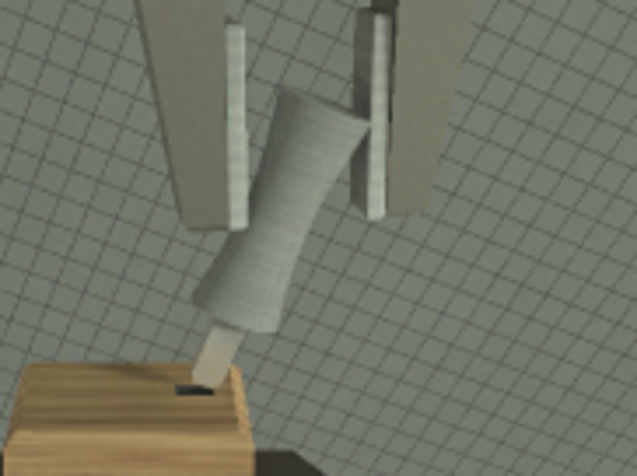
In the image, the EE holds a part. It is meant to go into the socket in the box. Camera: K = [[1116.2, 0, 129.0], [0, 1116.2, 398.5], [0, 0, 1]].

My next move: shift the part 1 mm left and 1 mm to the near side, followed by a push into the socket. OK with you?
Not yet. That move goes the wrong way. Swing the part's tail end 21 degrees left and 2 degrees to the near side, pivoting on its tip. Turn it 6 degrees clockwise, as seen from its tail end. Shift the part 1 mm left and 1 mm to the far side. Then guide it straight in.

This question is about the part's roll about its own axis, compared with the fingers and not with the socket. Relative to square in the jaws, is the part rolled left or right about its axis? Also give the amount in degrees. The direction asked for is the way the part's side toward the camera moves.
Unclear from this view: somewhere between 15 degrees left and 35 degrees right. A closer look or another angle would help.

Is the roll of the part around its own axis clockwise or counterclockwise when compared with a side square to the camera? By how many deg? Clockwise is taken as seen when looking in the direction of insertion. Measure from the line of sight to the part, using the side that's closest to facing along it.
Unclear from this view: somewhere between 22 degrees clockwise and 28 degrees counterclockwise. A closer look or another angle would help.

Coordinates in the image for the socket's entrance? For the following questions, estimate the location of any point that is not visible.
[194, 389]

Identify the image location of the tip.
[202, 383]

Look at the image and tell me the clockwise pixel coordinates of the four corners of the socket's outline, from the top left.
[175, 385], [212, 385], [213, 394], [176, 394]

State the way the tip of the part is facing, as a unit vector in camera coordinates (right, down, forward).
[-0.35, 0.85, 0.40]

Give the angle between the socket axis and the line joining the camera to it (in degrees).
65 degrees

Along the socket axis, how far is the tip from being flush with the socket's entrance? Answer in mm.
1 mm

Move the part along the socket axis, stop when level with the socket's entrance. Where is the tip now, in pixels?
[202, 393]
